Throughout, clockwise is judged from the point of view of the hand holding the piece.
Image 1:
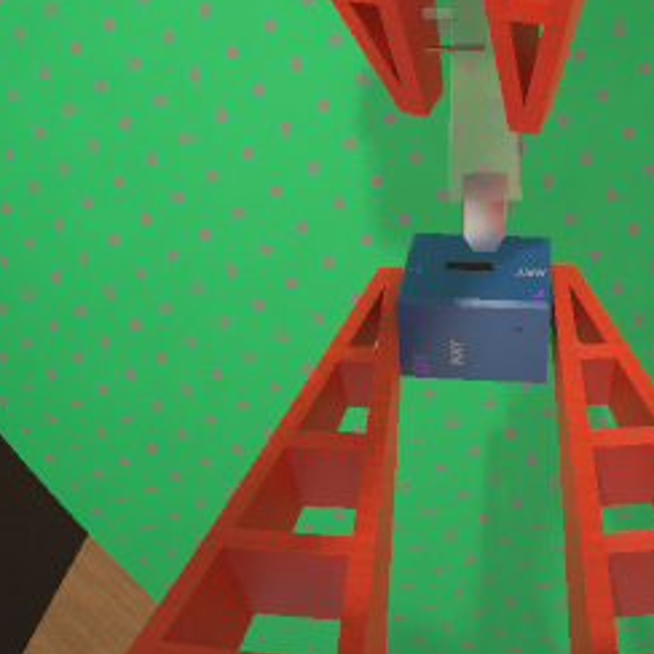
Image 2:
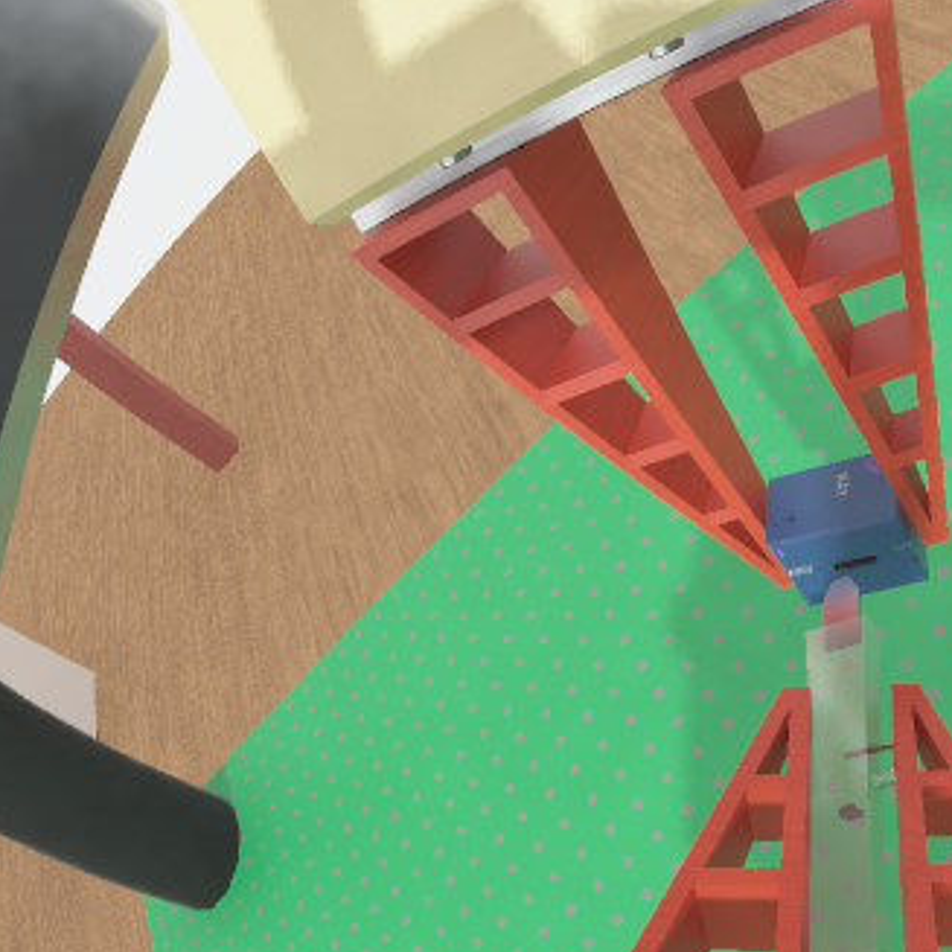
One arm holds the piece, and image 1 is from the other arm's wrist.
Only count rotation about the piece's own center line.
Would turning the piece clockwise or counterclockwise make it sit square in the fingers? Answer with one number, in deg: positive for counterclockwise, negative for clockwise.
-26

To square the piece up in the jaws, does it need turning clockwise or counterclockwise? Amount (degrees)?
clockwise, 26 degrees
